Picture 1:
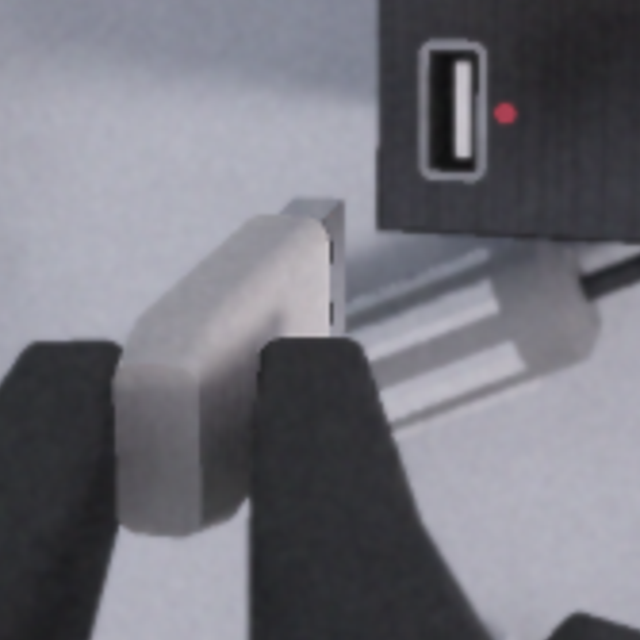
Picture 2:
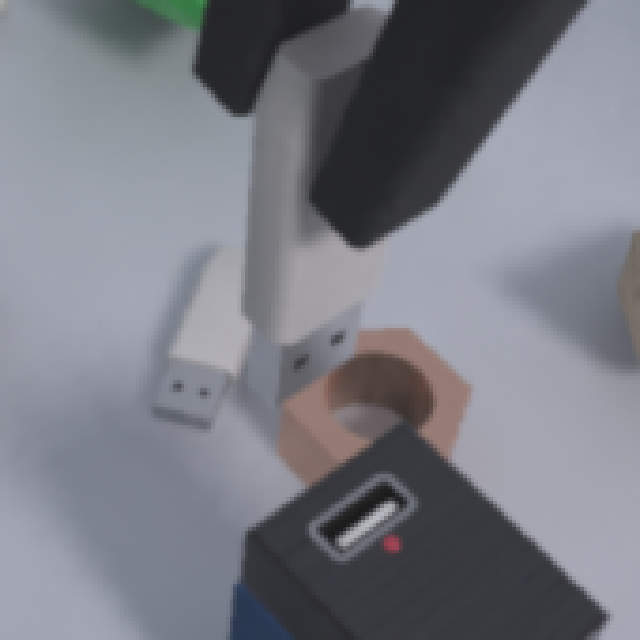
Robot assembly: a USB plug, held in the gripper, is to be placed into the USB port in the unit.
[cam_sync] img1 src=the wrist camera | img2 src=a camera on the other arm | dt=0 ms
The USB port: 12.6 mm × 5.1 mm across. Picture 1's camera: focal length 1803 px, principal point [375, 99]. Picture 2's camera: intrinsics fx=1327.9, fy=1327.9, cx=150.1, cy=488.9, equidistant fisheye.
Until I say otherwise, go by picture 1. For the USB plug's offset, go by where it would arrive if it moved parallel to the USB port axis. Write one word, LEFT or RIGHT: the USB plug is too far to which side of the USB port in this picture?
LEFT
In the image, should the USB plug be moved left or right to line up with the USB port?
Right
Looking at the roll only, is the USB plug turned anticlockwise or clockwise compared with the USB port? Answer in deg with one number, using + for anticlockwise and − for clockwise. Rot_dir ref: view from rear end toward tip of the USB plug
0.0
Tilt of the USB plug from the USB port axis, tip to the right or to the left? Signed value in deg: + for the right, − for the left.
-0.3
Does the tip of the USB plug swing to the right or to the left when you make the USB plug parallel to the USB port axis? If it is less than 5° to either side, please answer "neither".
neither
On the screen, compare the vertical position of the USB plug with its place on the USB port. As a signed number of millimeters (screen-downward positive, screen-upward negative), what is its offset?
+8.4 mm
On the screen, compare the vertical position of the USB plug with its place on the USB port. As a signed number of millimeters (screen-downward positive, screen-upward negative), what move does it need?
-8.4 mm
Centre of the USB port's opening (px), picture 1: [452, 111]
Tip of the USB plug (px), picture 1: [319, 264]
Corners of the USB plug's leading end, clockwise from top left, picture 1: [294, 195], [345, 198], [345, 332], [294, 329]
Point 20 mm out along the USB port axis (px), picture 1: [417, 149]
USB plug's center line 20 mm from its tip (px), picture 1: [260, 332]
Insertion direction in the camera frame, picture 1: [0.20, -0.17, 0.97]
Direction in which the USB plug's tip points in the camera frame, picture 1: [0.20, -0.17, 0.97]
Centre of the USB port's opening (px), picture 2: [363, 516]
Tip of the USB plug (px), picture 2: [300, 369]
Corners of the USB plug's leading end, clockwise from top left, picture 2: [245, 384], [327, 331], [354, 356], [272, 410]
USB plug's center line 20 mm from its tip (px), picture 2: [318, 244]
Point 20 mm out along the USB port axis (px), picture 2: [385, 425]
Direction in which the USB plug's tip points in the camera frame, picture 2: [0.01, 0.54, 0.84]
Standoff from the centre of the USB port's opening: 30.4 mm
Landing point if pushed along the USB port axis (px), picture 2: [279, 516]
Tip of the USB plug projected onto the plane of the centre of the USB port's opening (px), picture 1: [387, 189]
